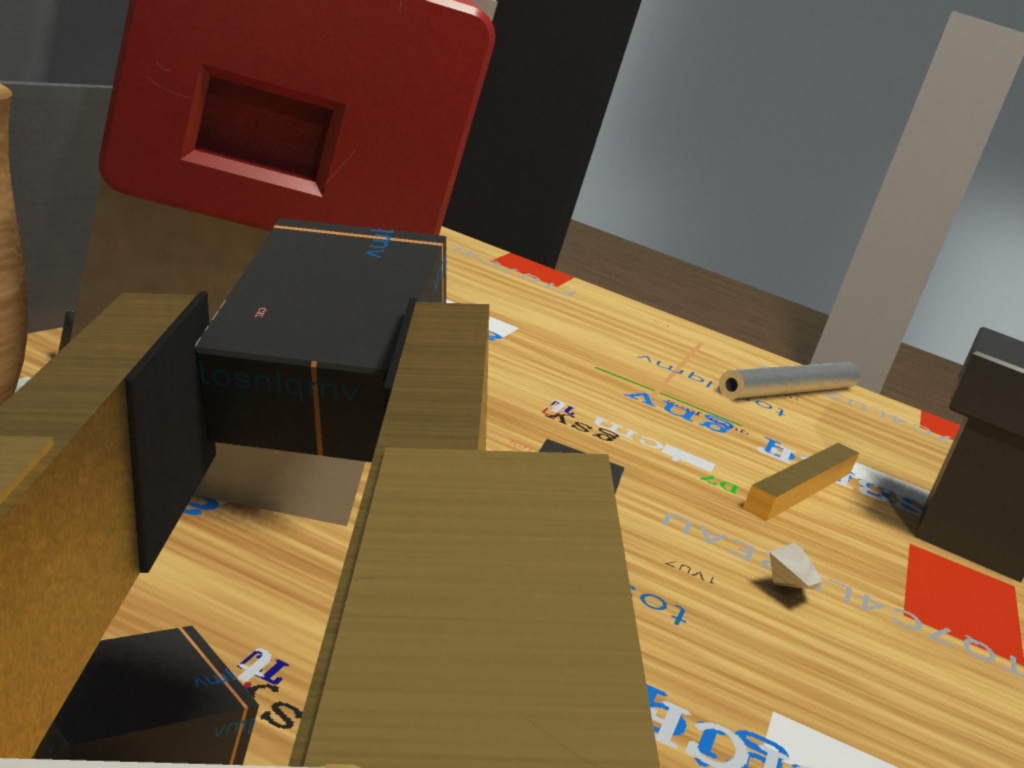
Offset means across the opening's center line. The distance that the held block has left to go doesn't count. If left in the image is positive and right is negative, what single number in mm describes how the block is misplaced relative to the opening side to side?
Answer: -17.5 mm
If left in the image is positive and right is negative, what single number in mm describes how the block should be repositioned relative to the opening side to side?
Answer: +17.5 mm
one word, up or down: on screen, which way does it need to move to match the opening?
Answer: up
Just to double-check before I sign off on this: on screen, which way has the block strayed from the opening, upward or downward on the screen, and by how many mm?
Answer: Downward, 4.8 mm
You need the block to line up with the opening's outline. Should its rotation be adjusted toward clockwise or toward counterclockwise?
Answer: It should be adjusted toward clockwise.
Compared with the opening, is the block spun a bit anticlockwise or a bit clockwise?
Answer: anticlockwise
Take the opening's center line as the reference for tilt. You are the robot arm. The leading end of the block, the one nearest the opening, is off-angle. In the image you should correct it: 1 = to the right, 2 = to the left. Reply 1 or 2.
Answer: 2
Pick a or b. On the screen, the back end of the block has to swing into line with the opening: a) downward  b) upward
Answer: b
